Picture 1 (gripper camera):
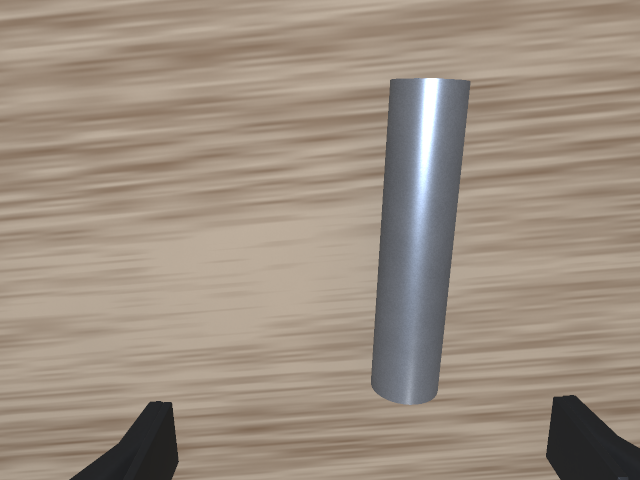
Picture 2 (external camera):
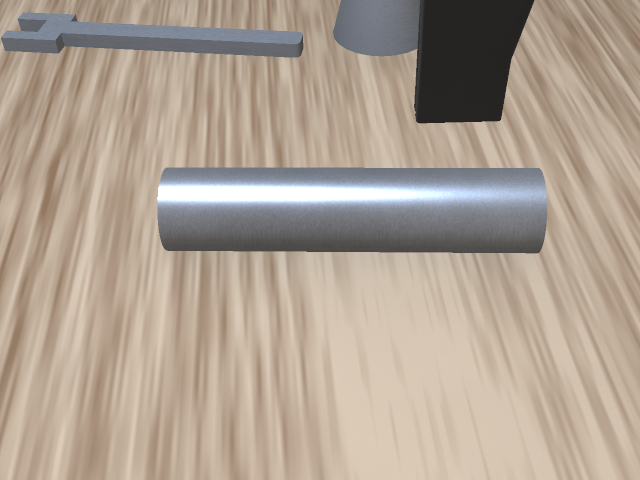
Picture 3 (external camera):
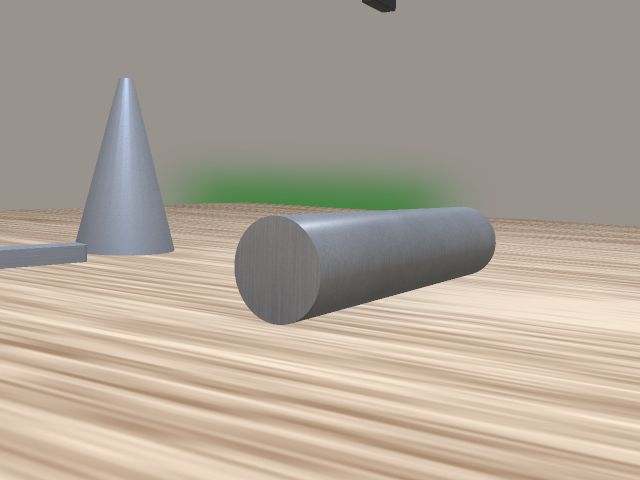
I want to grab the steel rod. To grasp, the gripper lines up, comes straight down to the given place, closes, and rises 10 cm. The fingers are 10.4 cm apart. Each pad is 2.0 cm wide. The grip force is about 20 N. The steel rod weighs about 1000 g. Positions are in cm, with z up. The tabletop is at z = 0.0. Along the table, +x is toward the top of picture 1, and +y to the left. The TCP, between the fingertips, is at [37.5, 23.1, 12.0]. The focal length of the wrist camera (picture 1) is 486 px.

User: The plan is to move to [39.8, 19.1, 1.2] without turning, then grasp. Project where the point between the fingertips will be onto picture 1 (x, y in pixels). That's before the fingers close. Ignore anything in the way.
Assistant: [428, 244]

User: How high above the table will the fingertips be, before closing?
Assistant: 1.2 cm

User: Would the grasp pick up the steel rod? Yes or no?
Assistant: Yes

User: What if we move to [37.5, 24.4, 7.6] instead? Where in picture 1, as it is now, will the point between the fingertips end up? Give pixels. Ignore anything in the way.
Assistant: [314, 352]

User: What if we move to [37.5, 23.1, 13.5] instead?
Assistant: [366, 467]

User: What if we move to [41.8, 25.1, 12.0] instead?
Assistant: [286, 285]
